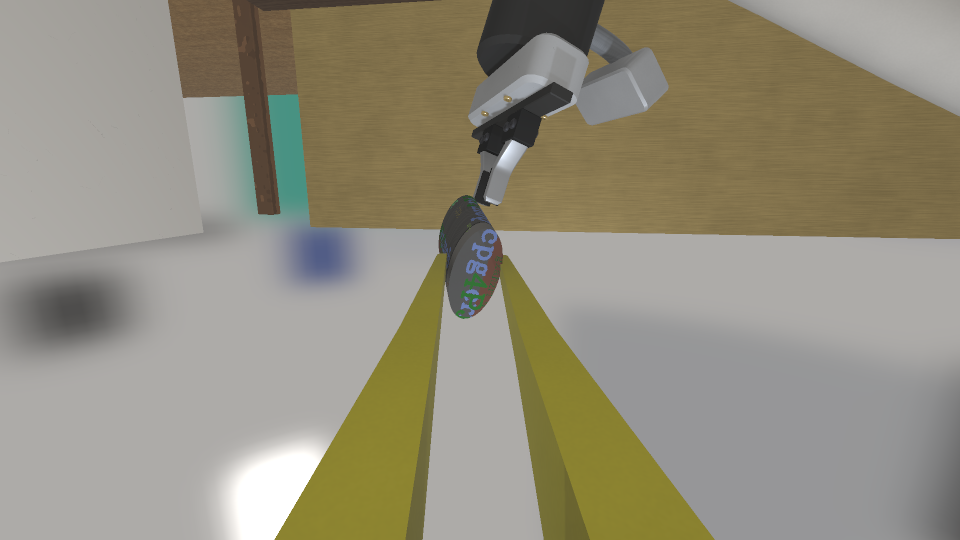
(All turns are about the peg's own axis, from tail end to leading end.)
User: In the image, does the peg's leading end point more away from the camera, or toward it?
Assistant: Away
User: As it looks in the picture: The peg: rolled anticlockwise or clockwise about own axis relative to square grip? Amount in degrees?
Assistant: 14 degrees clockwise
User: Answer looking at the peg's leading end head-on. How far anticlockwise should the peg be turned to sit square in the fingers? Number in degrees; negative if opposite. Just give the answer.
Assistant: -14
